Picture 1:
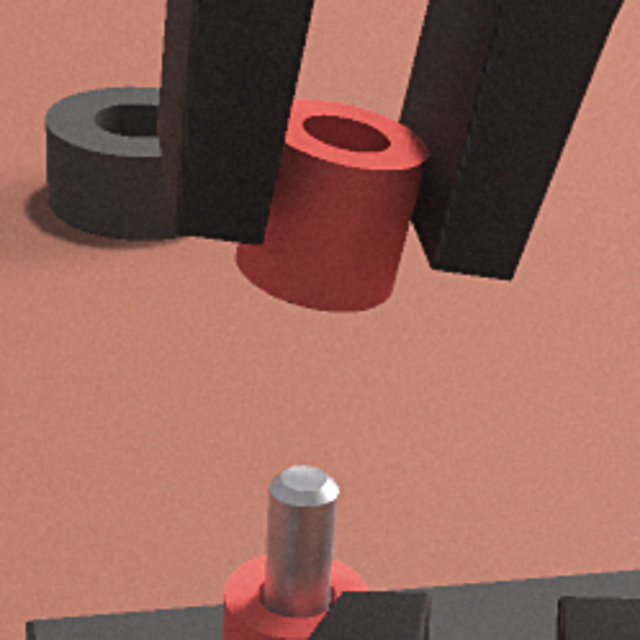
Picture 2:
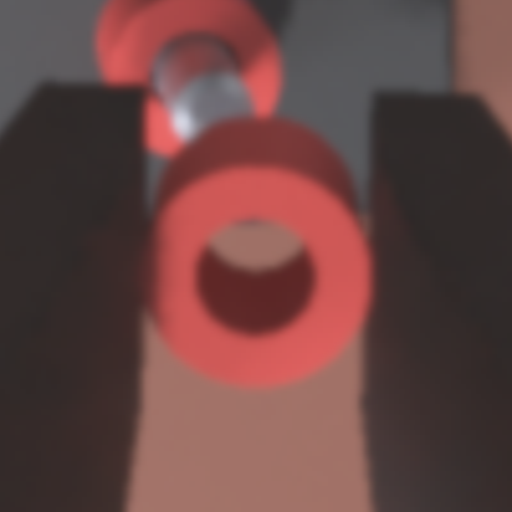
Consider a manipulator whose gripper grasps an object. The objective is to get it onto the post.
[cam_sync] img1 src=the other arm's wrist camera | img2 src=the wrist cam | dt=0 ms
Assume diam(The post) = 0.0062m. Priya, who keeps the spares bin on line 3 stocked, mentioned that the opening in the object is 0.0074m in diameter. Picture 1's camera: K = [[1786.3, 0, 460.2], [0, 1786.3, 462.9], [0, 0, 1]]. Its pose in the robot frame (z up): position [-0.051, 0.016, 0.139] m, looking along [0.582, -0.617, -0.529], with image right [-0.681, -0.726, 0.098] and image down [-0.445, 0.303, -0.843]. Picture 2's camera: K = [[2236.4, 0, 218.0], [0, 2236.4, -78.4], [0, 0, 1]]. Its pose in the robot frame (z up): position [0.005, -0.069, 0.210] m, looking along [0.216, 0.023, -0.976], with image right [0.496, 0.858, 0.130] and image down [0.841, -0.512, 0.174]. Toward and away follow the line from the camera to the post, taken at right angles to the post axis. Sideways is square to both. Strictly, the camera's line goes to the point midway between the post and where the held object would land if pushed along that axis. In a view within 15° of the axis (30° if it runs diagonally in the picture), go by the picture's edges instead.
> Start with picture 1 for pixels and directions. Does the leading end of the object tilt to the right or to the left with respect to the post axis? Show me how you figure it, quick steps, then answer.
Leading end at [313, 275]
10 mm back along its center line: [338, 167]
If it were straight, that would be at [320, 165]
The difference has a component of 18.3 px to the right
At about 12.22 px/mm, that's 18.3 / 12.22 = 1.5 mm
Its back end leans asin(1.5 / 10) = 9° that way, so its leading end points to the left
Final answer: Left
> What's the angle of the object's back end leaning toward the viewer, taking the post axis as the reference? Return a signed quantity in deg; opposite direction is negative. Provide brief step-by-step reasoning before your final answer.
If it were straight, the object would be seen about 64° from end-on
It's seen about 65° from end-on
Its back end leans 65 - 64 = 1° away from the viewer, so its leading end points toward the viewer
Final answer: -1
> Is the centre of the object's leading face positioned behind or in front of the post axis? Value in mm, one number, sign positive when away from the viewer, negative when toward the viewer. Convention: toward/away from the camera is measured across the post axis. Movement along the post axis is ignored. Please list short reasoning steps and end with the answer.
Picture 1: leading end at [313, 275], post at [304, 478]
Picture 2: leading end at [256, 214], post at [216, 117]
Let g be the gap along the axis, d the offset away from picture 1's camera, and s the offset to the right in picture 1
s ≈ -0.3 mm
In picture 1 it looks 17.3 mm out along the axis: 0.84 g + 0.54 d = 17.3
In picture 2 it looks -0.5 mm across the axis (right is positive): -0.59 d - 0.81 s = -0.5
Solving: g = 19.8 mm, d = 1.3 mm
Final answer: 1.3
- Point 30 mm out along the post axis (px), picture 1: [323, 169]
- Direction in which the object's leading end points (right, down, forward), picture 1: [-0.25, 0.83, 0.49]
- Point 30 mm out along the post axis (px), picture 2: [280, 245]
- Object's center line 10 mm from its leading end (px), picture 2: [255, 262]
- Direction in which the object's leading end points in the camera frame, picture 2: [0.02, -0.17, 0.99]
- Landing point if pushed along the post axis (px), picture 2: [217, 133]
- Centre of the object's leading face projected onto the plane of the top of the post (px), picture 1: [301, 471]
